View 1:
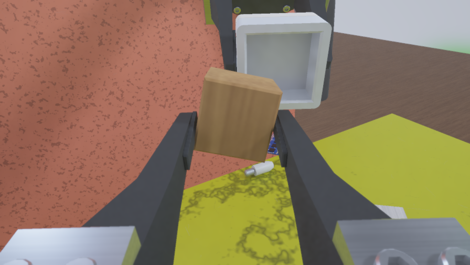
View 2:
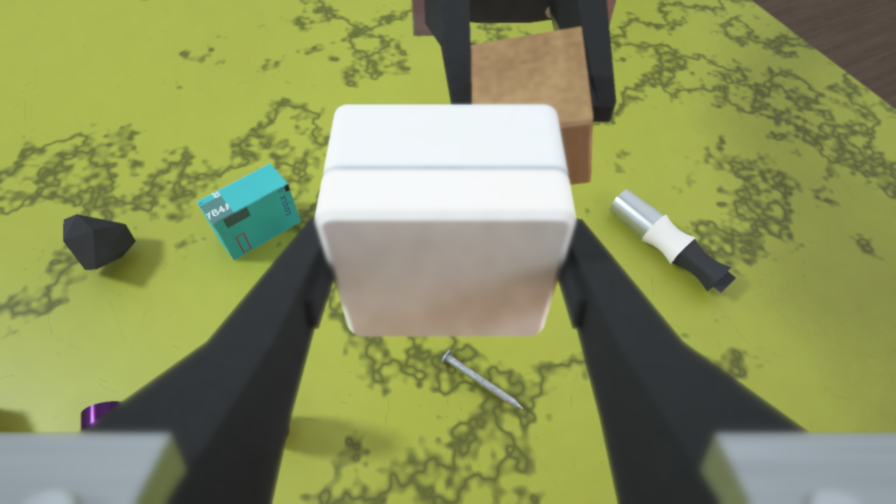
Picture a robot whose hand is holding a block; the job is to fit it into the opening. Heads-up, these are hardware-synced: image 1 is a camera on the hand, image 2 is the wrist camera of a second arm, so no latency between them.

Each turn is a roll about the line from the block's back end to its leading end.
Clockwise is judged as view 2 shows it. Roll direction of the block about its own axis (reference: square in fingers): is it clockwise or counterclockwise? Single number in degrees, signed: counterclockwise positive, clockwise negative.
+13

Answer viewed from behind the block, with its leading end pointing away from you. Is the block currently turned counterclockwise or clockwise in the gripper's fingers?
clockwise

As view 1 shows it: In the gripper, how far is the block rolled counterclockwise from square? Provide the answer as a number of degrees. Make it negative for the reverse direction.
-13

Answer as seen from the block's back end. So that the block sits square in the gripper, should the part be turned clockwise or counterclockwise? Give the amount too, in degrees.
counterclockwise, 13°
